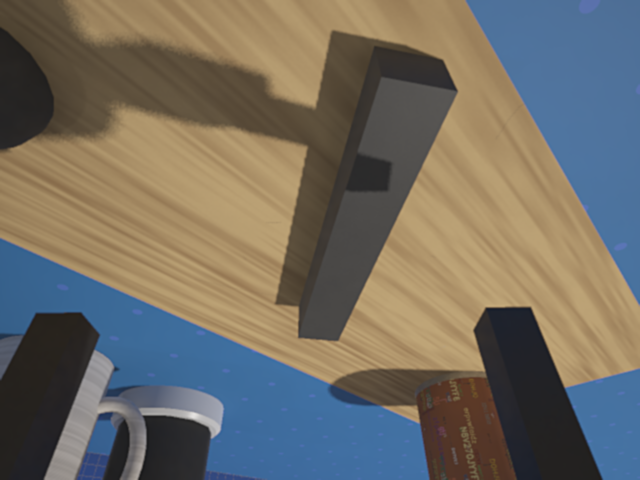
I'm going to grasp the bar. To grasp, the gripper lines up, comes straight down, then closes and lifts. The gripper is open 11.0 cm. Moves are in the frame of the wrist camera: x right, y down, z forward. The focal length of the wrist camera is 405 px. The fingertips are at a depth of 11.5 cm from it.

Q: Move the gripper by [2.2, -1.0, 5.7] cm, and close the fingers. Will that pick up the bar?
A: No.
